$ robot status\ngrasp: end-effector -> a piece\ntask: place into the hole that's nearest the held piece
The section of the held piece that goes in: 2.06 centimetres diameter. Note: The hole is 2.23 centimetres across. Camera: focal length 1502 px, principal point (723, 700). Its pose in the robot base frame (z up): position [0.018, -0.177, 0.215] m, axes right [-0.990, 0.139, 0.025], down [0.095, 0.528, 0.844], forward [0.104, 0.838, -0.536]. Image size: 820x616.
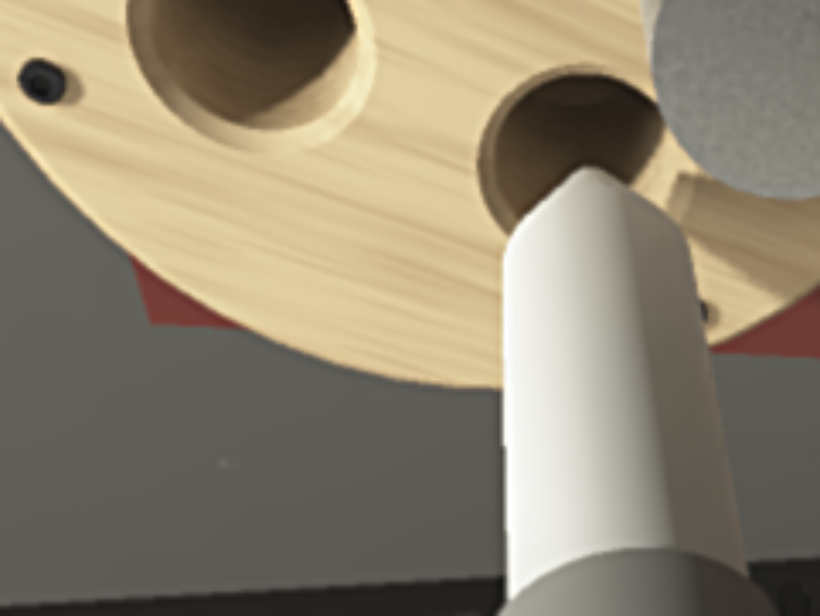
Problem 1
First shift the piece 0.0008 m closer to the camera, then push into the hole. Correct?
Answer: Not yet. That move goes the wrong way. Shift the piece 0.0008 m farther from the camera. Then guide it straight in.
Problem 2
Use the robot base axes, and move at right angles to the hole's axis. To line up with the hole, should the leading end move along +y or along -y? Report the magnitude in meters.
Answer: 0.0007 m +y
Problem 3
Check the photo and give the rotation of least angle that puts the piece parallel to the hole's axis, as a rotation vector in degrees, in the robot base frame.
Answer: [0, 0, 0]
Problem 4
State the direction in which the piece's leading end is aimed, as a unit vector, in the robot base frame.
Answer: [0.11, 0.16, -0.98]
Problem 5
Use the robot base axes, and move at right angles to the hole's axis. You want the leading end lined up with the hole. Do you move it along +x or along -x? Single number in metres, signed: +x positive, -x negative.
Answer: +0.0002
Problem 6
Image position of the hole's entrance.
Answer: (587, 171)
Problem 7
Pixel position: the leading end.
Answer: (590, 188)
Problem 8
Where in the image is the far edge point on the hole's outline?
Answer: (596, 254)
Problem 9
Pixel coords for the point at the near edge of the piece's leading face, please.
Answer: (588, 167)
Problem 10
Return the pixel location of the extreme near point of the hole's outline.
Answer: (578, 80)
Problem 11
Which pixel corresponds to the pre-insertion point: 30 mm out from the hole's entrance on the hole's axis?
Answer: (601, 312)
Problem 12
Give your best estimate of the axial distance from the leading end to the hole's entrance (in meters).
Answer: 0.0054
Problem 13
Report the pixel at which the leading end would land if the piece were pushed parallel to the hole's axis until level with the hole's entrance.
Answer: (588, 165)
